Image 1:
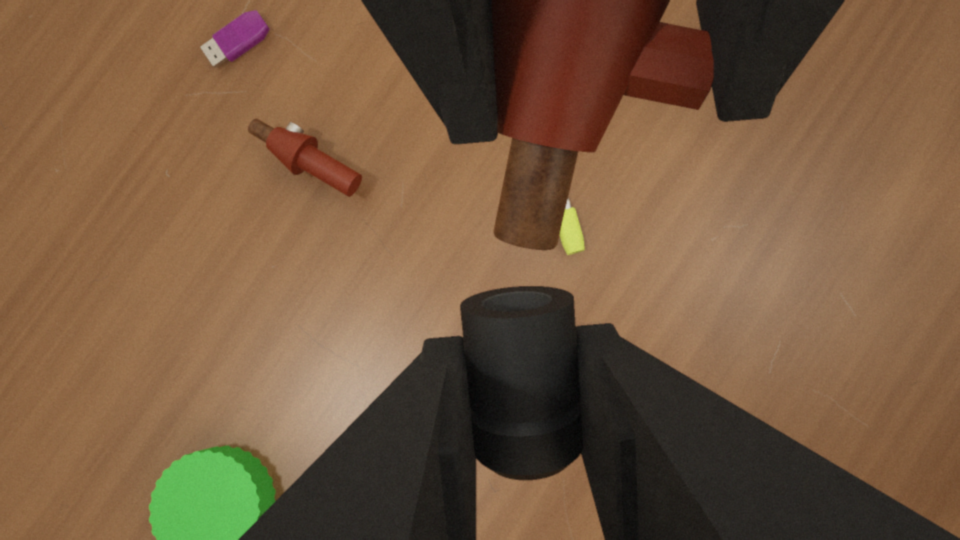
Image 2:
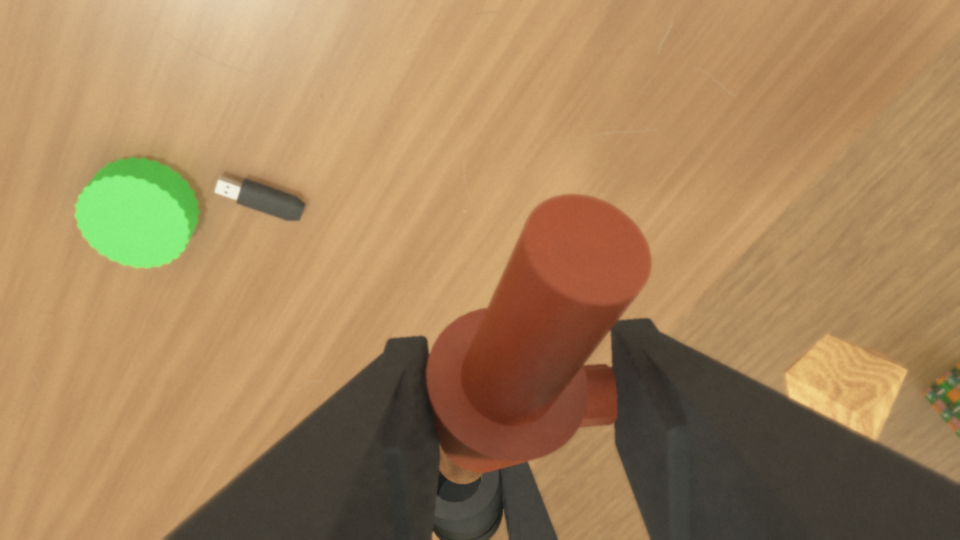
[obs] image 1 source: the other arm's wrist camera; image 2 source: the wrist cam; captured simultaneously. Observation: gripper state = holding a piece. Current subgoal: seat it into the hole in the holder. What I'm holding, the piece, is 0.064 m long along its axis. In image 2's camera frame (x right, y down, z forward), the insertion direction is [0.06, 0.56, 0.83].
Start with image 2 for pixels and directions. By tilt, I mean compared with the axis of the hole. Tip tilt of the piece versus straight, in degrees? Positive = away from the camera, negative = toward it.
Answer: +5°

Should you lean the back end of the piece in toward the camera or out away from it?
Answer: away
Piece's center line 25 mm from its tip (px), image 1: (565,50)
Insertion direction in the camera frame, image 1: [0.09, 0.97, 0.23]
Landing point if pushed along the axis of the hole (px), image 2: (465,474)

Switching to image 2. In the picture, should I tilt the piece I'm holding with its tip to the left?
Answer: No

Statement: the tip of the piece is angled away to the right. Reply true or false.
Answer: false
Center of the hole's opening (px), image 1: (516,300)
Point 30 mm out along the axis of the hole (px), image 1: (498,76)
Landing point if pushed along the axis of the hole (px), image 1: (529,300)
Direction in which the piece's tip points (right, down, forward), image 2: [-0.22, 0.54, 0.81]
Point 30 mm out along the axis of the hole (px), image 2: (436,410)
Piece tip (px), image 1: (524,240)
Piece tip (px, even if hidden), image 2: (461,459)
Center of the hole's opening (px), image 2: (455,475)
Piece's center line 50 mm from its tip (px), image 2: (545,318)

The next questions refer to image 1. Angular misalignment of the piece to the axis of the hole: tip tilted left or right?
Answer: Left

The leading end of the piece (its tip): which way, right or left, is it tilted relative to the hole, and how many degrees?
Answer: Left, 16°

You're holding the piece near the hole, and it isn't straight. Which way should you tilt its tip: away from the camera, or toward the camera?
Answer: toward
